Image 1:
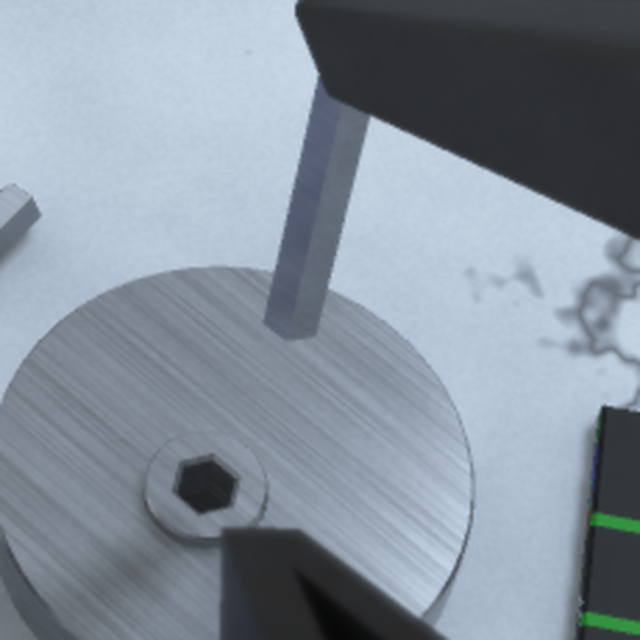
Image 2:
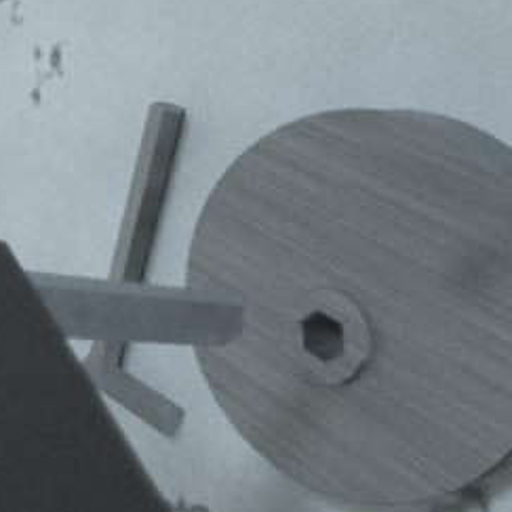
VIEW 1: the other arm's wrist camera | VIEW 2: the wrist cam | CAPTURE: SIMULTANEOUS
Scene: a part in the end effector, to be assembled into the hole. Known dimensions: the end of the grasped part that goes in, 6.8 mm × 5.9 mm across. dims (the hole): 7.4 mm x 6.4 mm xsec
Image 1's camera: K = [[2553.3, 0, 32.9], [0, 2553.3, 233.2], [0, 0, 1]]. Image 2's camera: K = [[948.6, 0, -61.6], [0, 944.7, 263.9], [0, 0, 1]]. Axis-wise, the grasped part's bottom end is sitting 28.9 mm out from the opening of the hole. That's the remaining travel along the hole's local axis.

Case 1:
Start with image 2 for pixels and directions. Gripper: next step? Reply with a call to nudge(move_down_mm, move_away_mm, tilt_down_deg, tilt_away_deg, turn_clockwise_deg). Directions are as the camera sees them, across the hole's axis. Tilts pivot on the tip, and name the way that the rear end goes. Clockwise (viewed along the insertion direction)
nudge(5.0, 7.2, 9, 3, -1)
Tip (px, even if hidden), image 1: x=291, y=321
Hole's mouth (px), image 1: x=206, y=484
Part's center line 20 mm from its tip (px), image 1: x=321, y=195
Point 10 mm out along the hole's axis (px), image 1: x=212, y=442
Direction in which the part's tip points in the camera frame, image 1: [-0.08, 0.68, 0.73]
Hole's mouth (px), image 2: x=320, y=338
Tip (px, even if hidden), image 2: x=225, y=319
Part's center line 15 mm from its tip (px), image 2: x=144, y=313
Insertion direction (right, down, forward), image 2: [0.81, -0.08, 0.58]
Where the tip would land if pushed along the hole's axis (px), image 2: x=355, y=295
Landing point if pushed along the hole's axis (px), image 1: x=267, y=451
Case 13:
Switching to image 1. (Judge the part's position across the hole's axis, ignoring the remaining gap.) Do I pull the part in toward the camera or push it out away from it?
Pull it in toward the camera, 5.8 mm.
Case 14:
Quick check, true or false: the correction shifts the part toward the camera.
True
